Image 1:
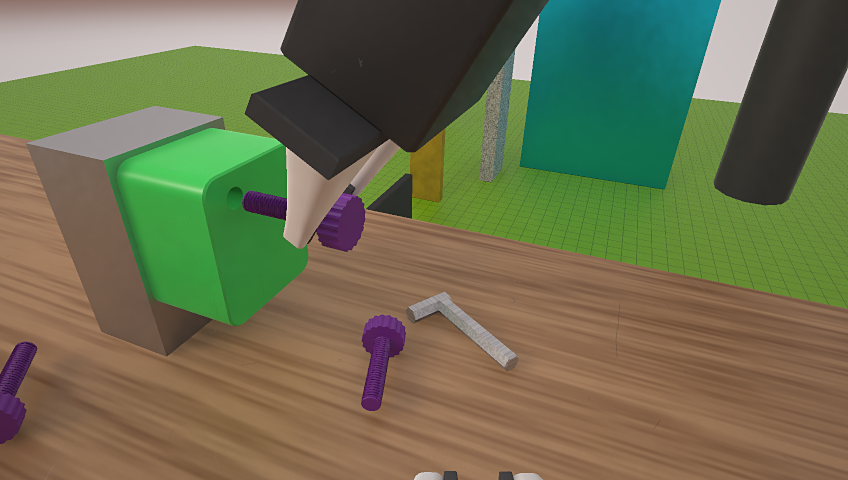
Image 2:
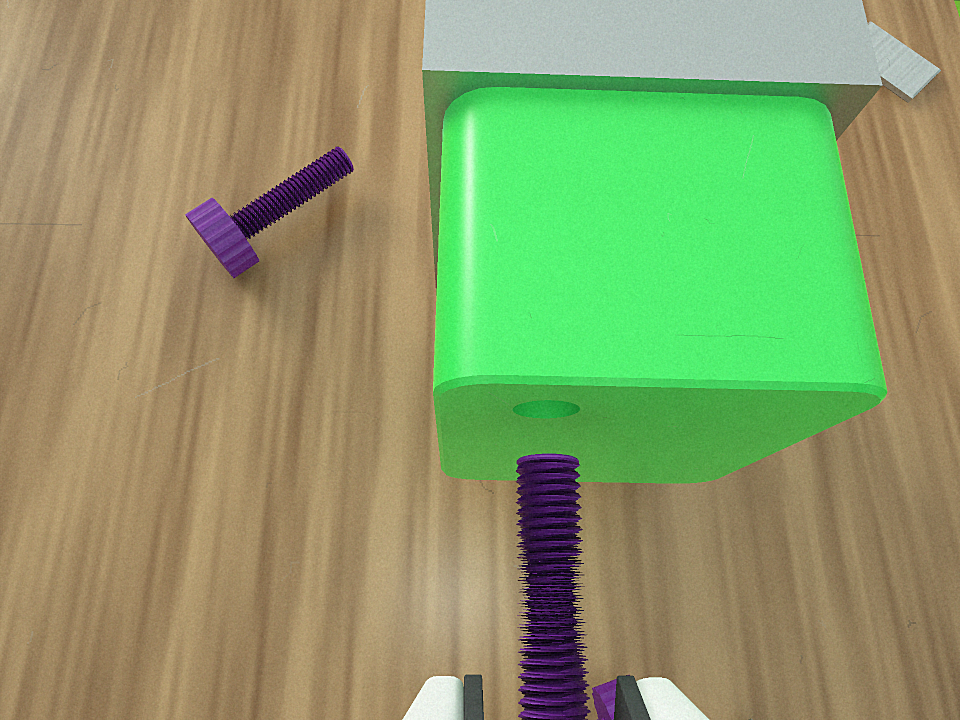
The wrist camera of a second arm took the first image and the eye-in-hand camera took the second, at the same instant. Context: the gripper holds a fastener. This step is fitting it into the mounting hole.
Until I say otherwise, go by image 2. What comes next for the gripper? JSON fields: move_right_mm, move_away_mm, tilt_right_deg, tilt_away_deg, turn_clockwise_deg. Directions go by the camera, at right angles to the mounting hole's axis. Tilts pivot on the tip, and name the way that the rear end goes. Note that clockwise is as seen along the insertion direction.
{"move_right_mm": 0.0, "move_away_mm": 0.1, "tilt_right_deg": 0, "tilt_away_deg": 0, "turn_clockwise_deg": 0}
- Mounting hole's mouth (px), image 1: [235, 198]
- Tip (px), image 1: [249, 200]
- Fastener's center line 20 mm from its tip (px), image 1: [295, 211]
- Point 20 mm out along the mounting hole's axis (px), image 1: [280, 208]
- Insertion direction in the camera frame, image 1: [-0.92, -0.21, 0.32]
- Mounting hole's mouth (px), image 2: [546, 409]
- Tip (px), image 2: [547, 459]
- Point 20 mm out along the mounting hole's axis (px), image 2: [549, 575]
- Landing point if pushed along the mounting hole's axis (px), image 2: [546, 409]
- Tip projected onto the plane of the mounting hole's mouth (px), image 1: [234, 197]
